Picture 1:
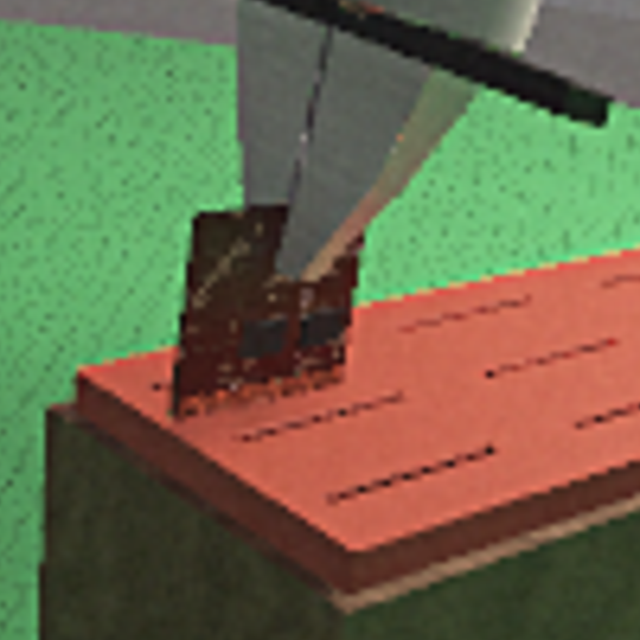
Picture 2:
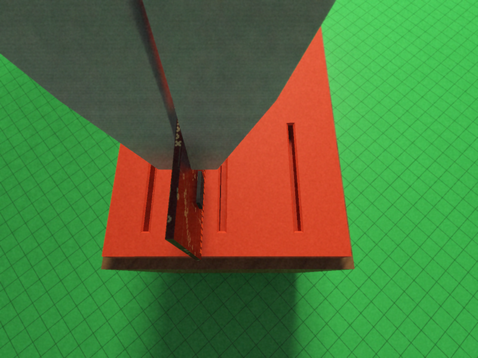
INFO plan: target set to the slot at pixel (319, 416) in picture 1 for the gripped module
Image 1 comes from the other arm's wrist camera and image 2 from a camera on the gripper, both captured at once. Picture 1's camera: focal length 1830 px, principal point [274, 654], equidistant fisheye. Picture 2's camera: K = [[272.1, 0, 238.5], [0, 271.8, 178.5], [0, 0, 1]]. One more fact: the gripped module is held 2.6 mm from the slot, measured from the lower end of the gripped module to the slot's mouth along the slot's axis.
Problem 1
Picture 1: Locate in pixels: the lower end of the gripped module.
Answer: [257, 400]
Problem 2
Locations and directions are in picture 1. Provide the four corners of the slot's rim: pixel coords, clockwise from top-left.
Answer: [230, 437], [395, 393], [402, 397], [237, 441]
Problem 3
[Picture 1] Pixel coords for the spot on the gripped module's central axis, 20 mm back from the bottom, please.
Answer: [271, 300]
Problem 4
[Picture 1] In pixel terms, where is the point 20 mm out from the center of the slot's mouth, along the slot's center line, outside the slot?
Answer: [331, 318]
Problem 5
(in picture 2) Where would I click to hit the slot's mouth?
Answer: [222, 174]
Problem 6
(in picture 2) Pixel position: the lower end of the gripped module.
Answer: [202, 198]
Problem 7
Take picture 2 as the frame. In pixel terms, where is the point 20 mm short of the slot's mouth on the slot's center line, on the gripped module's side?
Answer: [218, 149]
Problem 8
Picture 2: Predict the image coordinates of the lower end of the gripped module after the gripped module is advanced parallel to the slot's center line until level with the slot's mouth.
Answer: [203, 200]
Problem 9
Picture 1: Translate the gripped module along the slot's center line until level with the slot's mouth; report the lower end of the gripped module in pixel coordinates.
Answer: [255, 413]
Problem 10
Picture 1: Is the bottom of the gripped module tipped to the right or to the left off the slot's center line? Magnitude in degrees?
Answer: left, 2°
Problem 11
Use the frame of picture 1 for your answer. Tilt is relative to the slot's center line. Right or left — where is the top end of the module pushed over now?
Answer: It is pushed over to the right.
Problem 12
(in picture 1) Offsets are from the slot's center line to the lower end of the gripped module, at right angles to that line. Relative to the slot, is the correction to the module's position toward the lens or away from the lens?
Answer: Away from the lens
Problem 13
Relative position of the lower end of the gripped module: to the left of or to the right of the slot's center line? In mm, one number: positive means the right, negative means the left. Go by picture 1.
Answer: -12
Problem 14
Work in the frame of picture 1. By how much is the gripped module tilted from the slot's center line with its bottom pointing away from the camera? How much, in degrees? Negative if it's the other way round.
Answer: -1
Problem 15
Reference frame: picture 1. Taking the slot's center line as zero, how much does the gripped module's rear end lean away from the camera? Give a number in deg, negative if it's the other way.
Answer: 1
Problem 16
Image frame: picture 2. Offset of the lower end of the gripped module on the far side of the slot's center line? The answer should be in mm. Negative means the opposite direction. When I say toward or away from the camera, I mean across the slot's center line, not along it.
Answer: -7
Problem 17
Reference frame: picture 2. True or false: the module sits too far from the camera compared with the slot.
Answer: False
